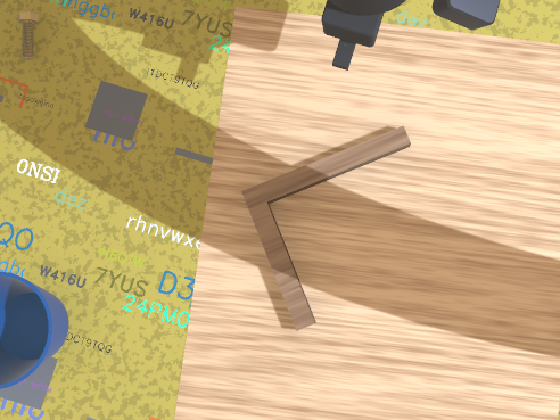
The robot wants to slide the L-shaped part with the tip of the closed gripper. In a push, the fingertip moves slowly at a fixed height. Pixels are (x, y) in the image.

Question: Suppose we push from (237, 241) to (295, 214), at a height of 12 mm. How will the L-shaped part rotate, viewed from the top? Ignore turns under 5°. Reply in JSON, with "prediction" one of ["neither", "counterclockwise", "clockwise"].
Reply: {"prediction": "neither"}
